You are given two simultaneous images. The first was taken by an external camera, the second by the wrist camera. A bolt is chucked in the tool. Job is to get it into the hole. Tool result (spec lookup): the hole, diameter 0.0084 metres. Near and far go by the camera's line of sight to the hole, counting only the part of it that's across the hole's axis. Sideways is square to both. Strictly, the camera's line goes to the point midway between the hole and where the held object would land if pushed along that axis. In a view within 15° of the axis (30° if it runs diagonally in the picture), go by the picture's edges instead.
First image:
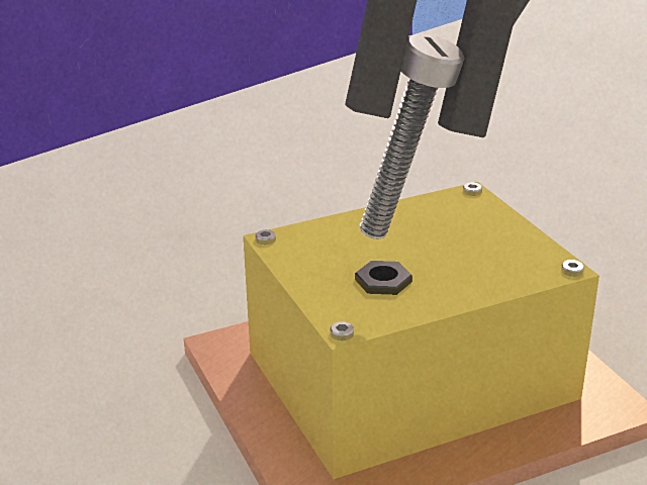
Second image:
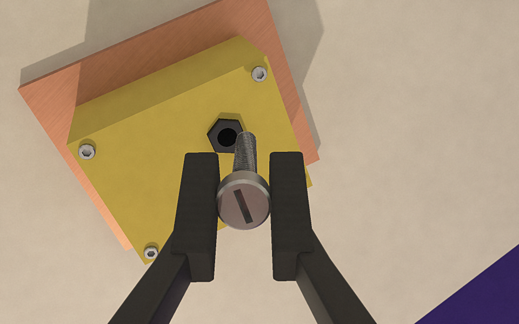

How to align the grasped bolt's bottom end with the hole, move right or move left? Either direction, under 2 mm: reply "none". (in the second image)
left
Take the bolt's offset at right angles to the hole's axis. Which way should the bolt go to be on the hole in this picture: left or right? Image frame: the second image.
left
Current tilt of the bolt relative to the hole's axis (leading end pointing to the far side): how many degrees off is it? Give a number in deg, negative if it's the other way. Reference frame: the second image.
11.4
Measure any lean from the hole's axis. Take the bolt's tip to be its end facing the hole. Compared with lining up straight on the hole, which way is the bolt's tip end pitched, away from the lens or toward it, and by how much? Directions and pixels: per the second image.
Away from the lens, 11.4°
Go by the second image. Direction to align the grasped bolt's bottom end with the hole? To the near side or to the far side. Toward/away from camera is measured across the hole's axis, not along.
far side
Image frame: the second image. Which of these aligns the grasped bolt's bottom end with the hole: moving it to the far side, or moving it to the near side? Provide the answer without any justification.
far side
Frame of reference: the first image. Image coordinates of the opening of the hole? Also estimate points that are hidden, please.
(383, 273)
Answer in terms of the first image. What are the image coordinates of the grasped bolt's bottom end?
(372, 231)
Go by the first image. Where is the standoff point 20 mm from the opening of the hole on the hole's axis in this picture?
(384, 212)
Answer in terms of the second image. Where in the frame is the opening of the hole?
(227, 137)
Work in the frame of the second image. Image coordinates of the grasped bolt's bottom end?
(246, 140)
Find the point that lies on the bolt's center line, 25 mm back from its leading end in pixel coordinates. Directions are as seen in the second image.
(245, 164)
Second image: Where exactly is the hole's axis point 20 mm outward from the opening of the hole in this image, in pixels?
(238, 157)
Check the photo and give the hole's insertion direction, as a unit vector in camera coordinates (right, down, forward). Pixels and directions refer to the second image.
[-0.27, -0.42, 0.87]
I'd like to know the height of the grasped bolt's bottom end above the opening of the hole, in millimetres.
17.1
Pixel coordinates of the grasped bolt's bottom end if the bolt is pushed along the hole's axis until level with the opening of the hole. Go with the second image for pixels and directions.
(236, 124)
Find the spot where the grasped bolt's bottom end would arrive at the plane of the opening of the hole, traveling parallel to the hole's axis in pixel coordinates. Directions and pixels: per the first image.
(372, 283)
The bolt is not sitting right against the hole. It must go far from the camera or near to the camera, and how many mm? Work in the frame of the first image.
Far from the camera, by 5.7 mm.
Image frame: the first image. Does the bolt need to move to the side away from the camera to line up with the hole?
Yes
